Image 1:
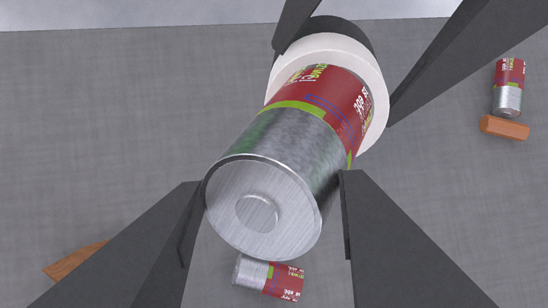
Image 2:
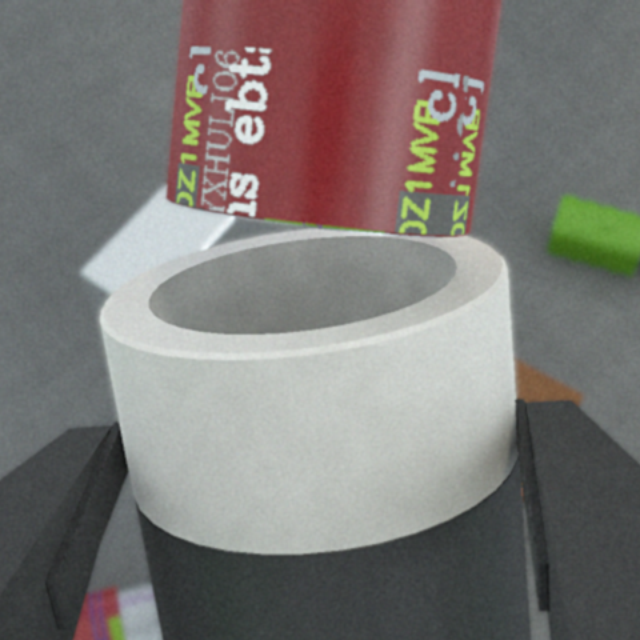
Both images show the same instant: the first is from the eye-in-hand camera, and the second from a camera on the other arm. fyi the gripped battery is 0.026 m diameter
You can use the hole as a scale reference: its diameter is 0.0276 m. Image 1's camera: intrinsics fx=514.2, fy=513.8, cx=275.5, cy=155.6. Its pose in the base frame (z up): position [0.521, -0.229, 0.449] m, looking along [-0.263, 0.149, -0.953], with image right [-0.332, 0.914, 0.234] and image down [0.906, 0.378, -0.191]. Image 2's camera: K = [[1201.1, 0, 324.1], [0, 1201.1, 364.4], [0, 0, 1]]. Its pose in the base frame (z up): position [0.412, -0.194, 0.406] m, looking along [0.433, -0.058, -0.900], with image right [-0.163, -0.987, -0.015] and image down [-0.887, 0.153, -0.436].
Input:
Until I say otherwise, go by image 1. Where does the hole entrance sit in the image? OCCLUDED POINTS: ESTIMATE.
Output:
[326, 110]

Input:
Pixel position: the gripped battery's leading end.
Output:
[325, 107]

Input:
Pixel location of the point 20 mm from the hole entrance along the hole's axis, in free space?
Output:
[328, 141]

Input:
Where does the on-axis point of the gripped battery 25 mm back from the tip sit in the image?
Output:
[297, 151]

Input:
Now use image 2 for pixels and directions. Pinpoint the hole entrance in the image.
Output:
[302, 280]

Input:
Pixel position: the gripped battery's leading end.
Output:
[317, 218]

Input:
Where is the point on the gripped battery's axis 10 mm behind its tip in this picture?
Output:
[331, 99]

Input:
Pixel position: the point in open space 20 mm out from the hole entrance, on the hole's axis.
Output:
[272, 51]

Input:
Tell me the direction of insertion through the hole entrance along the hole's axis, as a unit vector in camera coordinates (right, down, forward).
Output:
[0.12, 0.93, 0.36]

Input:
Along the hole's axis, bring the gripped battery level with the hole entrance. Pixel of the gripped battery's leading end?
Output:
[326, 286]

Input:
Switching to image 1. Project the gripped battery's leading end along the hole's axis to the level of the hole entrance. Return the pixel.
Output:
[325, 99]

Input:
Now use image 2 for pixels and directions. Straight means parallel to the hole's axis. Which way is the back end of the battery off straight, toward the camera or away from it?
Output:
Away from the camera, by 10°.

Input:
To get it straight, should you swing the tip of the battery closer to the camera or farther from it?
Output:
farther

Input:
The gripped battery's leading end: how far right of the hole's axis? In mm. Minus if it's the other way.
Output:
2.0

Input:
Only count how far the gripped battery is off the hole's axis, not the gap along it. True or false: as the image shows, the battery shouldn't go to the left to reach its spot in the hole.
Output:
False

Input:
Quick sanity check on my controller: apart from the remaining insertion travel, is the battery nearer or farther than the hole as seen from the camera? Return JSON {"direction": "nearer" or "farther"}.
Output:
{"direction": "nearer"}

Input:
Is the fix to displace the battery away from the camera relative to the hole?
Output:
Yes

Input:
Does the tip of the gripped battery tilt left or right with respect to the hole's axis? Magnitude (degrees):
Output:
left, 14 degrees

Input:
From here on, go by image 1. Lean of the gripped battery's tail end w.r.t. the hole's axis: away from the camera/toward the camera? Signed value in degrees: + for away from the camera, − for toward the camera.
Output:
1

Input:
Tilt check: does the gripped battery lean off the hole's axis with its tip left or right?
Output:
right

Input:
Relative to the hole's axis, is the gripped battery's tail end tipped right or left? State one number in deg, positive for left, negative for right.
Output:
17
